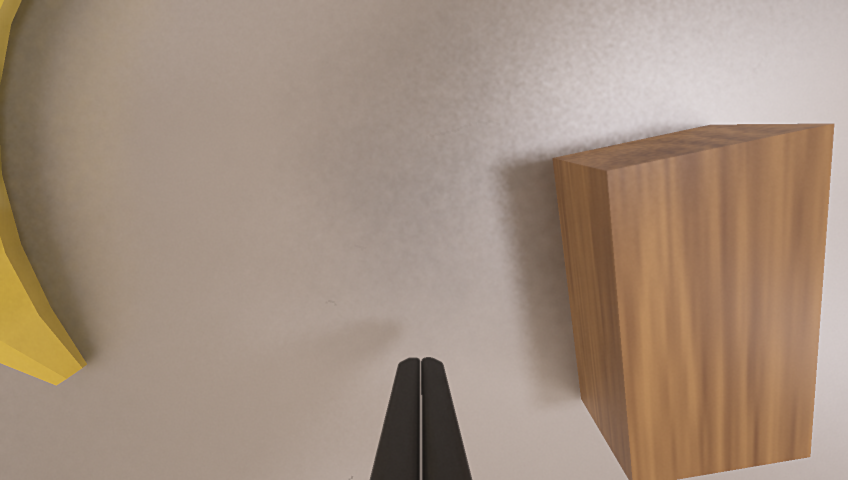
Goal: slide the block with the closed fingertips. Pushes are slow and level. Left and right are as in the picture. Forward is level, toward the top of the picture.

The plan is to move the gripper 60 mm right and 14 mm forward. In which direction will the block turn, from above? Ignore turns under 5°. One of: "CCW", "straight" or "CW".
straight
